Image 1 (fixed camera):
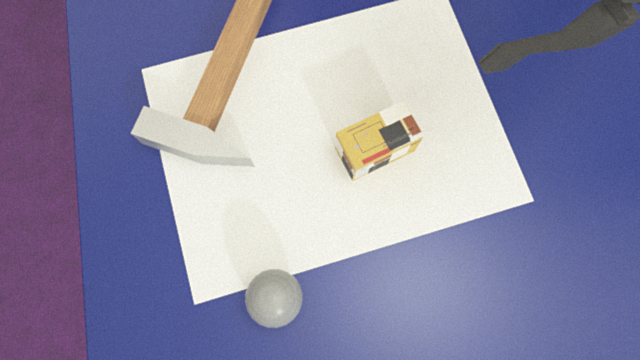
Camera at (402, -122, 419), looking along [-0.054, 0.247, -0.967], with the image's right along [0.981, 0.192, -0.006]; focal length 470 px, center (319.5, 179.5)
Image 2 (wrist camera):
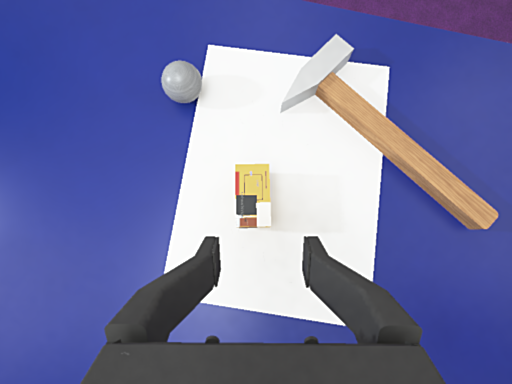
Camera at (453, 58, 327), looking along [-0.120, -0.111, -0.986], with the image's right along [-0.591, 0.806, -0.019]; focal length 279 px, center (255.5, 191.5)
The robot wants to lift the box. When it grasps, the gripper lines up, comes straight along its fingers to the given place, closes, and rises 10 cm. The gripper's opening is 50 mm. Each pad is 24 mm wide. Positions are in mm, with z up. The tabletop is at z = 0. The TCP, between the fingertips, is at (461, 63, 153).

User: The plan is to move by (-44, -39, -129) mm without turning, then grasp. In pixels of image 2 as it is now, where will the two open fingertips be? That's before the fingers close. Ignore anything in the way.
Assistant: (233, 192) and (279, 192)

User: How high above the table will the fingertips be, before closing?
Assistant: 24 mm

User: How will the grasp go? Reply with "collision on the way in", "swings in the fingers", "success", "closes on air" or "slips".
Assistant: success
